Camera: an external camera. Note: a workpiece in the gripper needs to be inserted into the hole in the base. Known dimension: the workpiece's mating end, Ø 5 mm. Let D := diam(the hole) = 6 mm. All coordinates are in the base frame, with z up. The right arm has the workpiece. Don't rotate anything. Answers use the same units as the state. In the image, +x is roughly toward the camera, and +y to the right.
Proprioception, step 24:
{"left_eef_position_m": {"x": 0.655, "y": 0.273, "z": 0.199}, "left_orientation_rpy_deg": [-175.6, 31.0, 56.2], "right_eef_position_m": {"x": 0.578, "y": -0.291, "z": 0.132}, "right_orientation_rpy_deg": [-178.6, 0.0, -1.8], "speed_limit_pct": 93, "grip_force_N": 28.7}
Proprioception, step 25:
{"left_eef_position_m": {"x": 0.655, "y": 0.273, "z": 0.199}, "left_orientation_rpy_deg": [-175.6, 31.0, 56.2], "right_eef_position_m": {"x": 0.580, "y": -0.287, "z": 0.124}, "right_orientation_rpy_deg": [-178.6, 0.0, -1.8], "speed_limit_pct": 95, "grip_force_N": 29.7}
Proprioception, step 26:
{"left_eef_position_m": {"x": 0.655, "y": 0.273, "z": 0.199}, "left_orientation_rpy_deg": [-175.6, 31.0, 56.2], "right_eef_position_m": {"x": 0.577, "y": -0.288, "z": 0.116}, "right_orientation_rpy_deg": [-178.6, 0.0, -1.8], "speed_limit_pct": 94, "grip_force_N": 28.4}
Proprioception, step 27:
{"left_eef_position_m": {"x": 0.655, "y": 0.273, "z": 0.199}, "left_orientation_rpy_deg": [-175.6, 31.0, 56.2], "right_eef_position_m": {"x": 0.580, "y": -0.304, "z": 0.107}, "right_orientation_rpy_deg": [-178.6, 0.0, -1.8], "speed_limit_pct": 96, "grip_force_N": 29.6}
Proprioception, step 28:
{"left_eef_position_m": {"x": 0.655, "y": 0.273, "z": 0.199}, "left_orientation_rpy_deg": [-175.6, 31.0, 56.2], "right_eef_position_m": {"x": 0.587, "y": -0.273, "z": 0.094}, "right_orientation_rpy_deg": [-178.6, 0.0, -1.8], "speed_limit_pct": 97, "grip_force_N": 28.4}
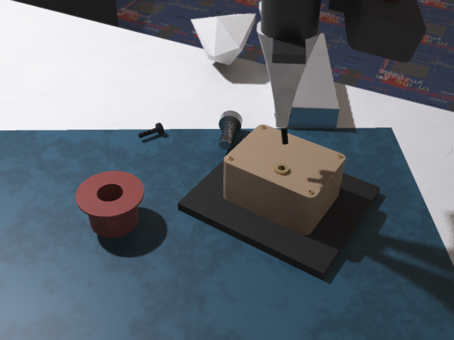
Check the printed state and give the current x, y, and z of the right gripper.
{"x": 0.587, "y": -0.273, "z": 0.094}
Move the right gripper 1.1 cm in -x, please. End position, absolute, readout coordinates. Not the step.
{"x": 0.576, "y": -0.273, "z": 0.094}
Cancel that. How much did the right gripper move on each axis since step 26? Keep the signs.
{"x": 0.010, "y": 0.015, "z": -0.022}
